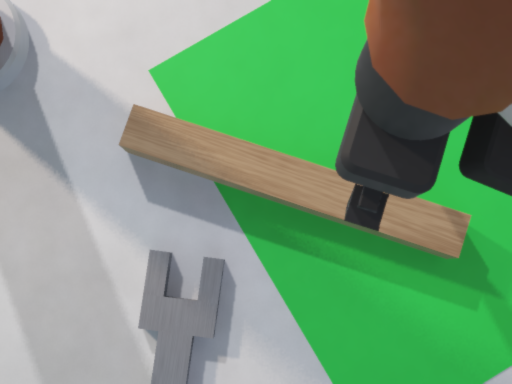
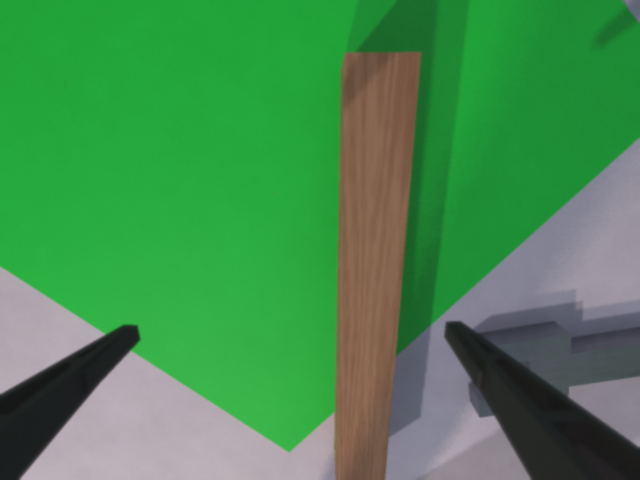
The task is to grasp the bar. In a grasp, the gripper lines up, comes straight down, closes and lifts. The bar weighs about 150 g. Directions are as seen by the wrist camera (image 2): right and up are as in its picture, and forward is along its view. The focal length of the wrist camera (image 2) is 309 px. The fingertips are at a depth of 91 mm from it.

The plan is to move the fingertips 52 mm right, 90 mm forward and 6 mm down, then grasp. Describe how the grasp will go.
It's held firmly, and lifts cleanly.

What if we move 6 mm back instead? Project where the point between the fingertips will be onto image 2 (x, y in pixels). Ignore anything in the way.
(289, 337)

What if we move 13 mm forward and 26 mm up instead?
(294, 243)

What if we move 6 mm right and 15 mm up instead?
(311, 280)

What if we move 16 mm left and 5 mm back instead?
(231, 336)
